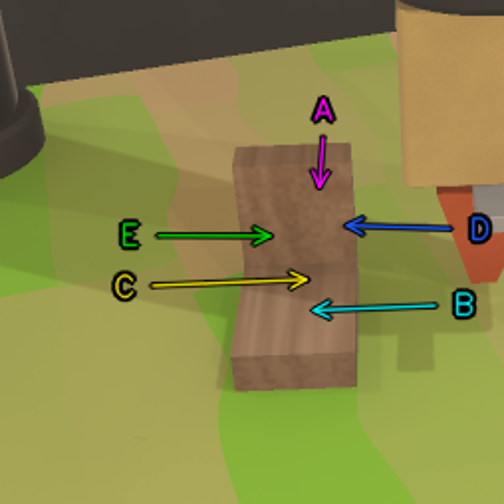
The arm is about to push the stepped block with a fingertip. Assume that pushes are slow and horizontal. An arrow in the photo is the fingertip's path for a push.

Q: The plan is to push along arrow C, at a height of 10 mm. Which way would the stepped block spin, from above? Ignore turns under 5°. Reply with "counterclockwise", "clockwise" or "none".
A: clockwise
